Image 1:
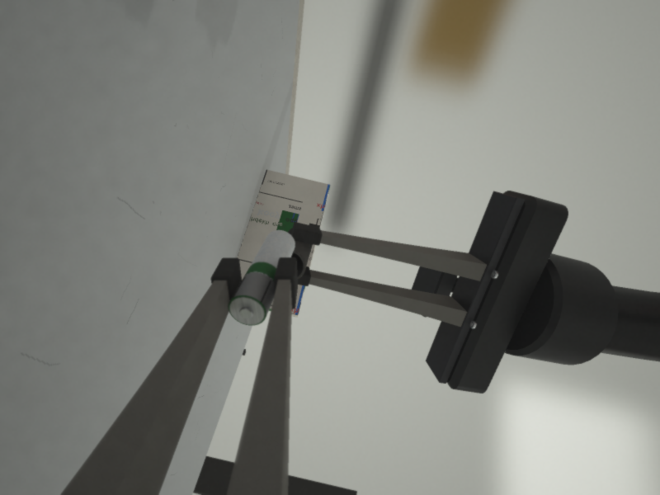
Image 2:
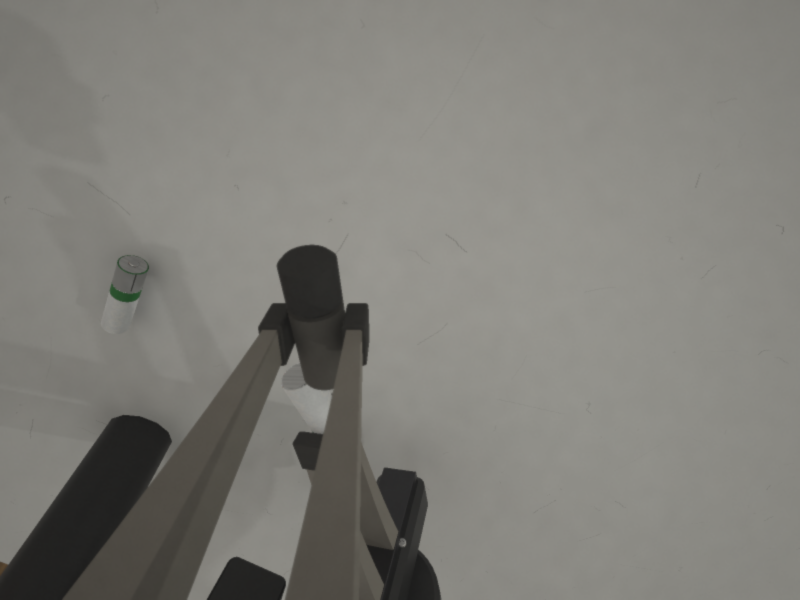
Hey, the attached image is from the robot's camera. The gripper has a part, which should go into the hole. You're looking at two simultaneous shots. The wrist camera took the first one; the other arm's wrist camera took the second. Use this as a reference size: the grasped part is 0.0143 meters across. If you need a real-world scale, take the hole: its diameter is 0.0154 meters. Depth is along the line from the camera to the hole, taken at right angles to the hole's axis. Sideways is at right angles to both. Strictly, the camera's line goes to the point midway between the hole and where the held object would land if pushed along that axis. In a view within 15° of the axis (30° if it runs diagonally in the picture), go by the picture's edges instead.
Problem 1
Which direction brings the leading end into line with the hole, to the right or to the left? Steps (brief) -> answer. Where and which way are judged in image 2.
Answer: Leading end at [297, 375], hole at [328, 372]
Gap along the axis ≈ 6.8 mm
Pushed straight in, it lands at [294, 362]
Its miss has a component of 30.9 px to the left
Scale that way ≈ 2.79 px/mm
Offset = 30.9 / 2.79 = 11.1 mm
So: Right
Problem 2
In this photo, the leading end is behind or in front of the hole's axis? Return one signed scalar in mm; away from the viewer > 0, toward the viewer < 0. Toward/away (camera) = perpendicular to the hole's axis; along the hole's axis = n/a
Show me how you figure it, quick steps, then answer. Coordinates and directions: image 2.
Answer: Image 2: leading end at [297, 375], hole at [328, 372]
Image 1: leading end at [280, 242], hole at [288, 265]
Let g be the gap along the axis, d the offset away from image 2's camera, and s the offset to the right in image 2
s ≈ -11.1 mm
In image 2 it looks -1.5 mm out along the axis: 0.72 g - 0.69 d - 0.03 s = -1.5
In image 1 it looks -7.7 mm across the axis (right is positive): -0.99 d - 0.17 s = -7.7
Solving: g = 6.7 mm, d = 9.7 mm
So: 9.7
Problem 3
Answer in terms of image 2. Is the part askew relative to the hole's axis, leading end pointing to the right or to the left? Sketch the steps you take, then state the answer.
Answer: Leading end at [297, 375]
20 mm back along its center line: [318, 407]
If it were straight, that would be at [306, 409]
The difference has a component of 11.6 px to the right
At about 2.51 px/mm, that's 11.6 / 2.51 = 4.6 mm
Its tail end leans asin(4.6 / 20) = 13° that way, so its leading end points to the left
So: Left
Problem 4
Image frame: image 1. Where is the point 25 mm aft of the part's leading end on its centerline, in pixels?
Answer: [266, 272]
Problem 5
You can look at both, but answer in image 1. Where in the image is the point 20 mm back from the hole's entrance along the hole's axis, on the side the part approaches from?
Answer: [281, 281]
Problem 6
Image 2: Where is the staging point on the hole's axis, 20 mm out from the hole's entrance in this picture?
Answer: [335, 409]
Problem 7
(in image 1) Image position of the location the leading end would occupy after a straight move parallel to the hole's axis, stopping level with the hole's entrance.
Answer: [283, 238]
